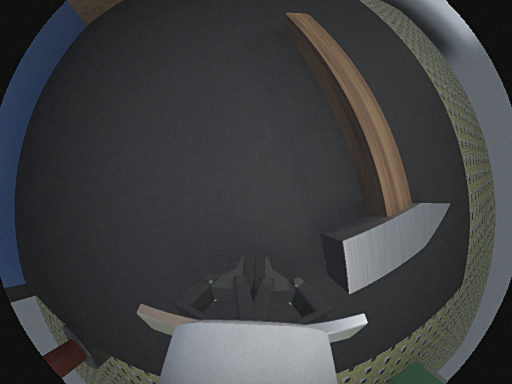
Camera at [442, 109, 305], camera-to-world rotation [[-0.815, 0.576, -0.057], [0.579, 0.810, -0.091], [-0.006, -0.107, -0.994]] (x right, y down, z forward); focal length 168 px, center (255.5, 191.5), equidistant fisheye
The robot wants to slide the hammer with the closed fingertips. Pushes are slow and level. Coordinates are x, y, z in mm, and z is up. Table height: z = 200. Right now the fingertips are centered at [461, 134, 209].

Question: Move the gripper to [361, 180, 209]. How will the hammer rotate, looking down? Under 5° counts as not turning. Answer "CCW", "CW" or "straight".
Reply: CCW

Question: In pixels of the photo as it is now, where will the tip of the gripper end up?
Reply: [398, 221]
